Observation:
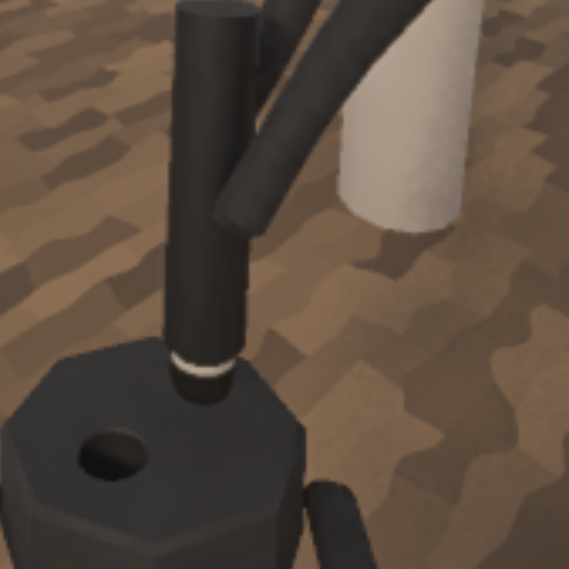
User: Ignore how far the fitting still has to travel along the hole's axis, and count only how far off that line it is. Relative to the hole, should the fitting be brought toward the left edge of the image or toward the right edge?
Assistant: It should be brought toward the left edge.
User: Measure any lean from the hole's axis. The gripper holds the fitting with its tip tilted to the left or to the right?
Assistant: The tip is tilted to the left.
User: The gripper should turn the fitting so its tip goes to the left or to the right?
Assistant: So the tip goes to the right.
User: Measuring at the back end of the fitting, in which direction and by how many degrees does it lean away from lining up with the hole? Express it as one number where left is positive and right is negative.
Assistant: -2°
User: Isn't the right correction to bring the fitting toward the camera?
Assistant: Yes
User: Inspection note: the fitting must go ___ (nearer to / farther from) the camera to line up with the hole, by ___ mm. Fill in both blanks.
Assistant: Nearer to, 1.9 mm
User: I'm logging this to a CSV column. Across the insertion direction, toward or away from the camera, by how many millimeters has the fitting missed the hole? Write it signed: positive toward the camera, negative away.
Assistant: -1.9
